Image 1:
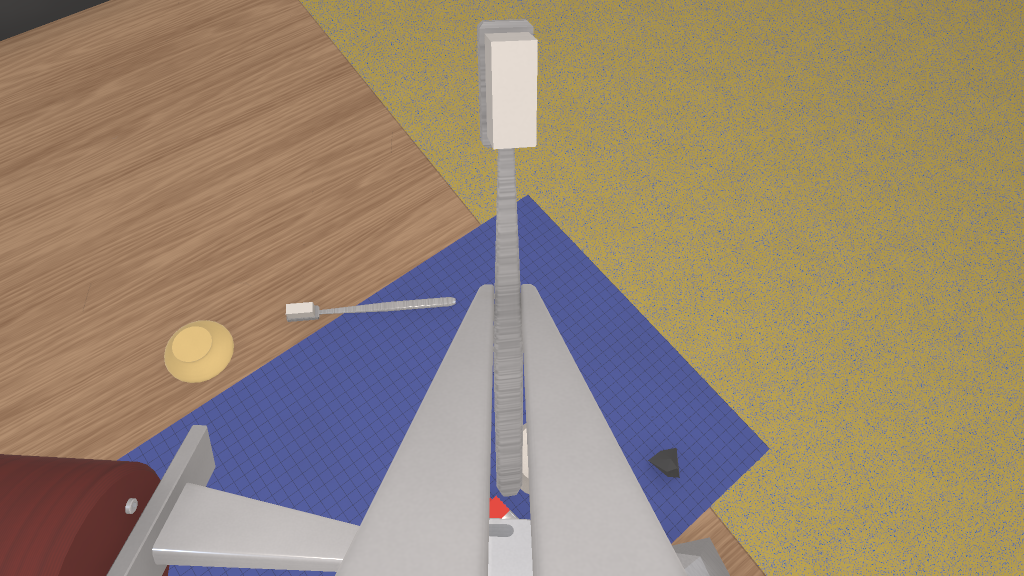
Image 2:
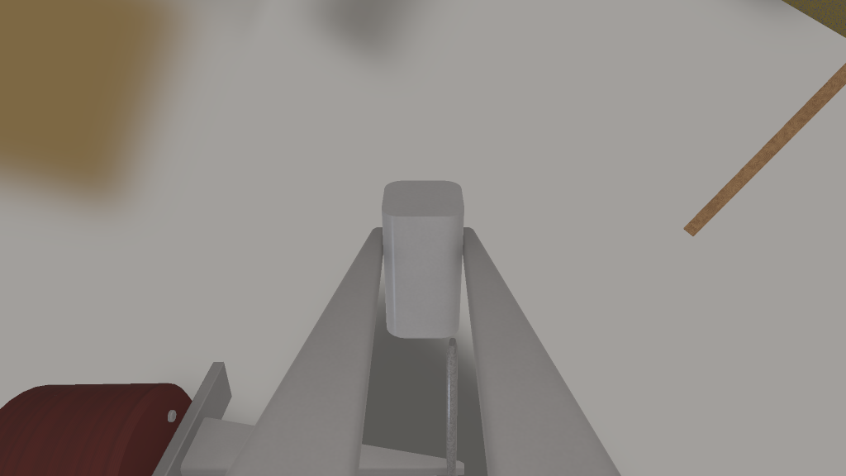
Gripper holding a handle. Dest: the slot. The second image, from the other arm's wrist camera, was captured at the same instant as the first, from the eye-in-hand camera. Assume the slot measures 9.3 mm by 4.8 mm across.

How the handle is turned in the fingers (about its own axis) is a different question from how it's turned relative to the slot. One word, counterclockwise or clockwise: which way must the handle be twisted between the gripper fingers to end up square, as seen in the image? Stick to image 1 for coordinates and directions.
clockwise
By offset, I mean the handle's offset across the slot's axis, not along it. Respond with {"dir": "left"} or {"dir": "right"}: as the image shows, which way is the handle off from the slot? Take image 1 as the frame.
{"dir": "right"}
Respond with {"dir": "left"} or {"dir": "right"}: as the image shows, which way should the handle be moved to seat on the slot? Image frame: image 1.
{"dir": "left"}
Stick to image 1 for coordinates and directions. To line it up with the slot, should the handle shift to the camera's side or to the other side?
the camera's side
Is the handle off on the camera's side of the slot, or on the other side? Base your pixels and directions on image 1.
the other side
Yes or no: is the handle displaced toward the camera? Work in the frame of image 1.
No
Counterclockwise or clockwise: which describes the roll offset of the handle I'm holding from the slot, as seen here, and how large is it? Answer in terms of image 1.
Counterclockwise, 9°.
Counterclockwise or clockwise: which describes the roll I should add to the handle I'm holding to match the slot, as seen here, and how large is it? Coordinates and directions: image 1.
Clockwise, 9°.
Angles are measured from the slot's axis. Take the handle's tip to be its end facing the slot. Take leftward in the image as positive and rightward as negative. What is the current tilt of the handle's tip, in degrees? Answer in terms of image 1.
-3°
